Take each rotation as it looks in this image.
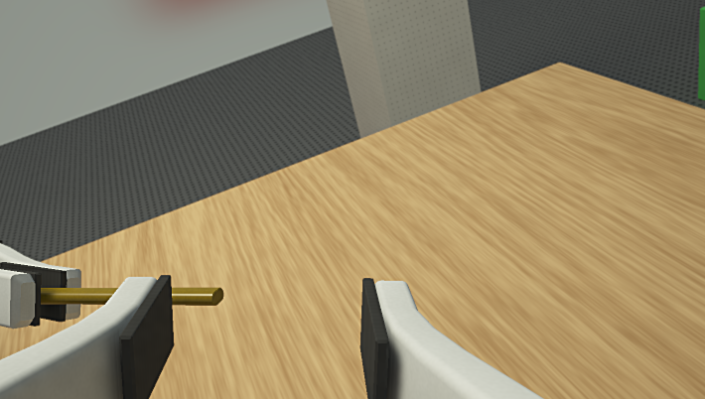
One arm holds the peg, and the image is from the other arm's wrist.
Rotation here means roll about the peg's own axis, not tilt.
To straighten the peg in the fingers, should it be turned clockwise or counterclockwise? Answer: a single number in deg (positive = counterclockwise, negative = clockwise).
-18.4
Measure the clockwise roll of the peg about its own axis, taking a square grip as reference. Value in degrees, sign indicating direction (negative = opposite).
-18.4
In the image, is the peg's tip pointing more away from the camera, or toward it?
toward
